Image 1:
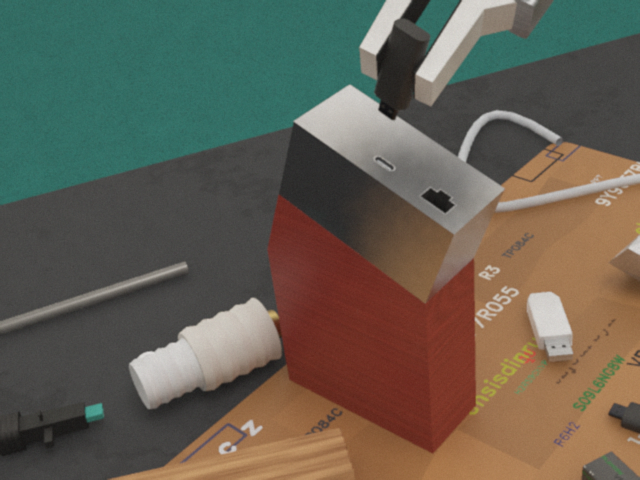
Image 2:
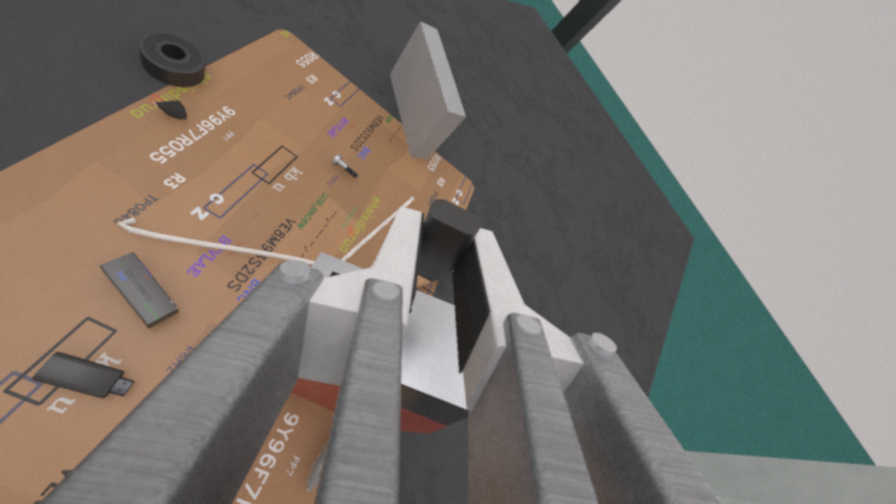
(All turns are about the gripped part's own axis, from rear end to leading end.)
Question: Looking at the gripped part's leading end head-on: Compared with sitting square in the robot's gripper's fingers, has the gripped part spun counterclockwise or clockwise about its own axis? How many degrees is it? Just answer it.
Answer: Counterclockwise, 13 degrees
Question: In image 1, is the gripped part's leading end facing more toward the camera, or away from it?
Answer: Away
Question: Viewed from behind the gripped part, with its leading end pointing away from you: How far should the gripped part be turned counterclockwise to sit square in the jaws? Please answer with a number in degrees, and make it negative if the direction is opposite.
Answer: +13
